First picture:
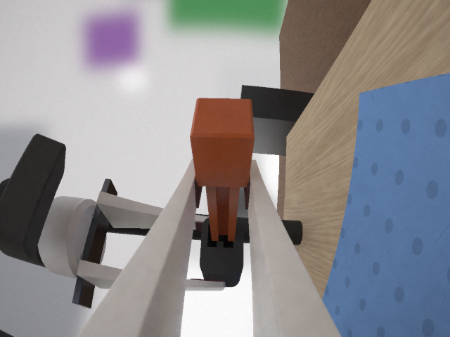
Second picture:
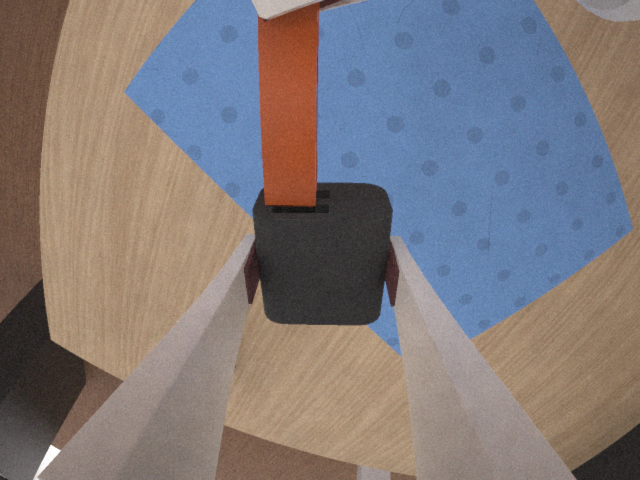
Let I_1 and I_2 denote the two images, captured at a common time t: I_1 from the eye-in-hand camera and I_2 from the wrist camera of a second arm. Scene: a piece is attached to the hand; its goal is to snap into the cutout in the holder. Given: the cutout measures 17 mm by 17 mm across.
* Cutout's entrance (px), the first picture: (220, 235)
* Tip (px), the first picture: (223, 231)
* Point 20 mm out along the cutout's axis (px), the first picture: (220, 222)
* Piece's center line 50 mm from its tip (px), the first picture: (223, 192)
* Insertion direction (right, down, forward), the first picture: [-0.02, 0.60, 0.80]
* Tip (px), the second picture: (292, 197)
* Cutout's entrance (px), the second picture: (302, 200)
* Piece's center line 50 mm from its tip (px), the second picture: (290, 35)
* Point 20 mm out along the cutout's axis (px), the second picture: (300, 138)
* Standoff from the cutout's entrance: 0.2 mm
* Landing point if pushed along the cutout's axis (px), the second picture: (292, 197)
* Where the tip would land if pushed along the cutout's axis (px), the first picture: (223, 231)
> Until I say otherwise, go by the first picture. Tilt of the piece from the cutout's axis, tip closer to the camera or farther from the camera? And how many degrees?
Farther, 1°
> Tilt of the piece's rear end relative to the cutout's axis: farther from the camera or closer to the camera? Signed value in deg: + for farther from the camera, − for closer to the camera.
-1
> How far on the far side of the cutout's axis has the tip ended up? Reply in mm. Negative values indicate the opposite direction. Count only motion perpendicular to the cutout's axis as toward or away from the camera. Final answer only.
+3.1
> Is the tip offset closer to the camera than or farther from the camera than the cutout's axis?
Farther
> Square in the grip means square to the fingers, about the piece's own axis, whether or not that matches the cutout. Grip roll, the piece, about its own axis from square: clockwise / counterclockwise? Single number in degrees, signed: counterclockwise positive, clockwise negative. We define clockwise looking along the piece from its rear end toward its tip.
0
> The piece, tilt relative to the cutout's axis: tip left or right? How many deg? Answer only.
0°
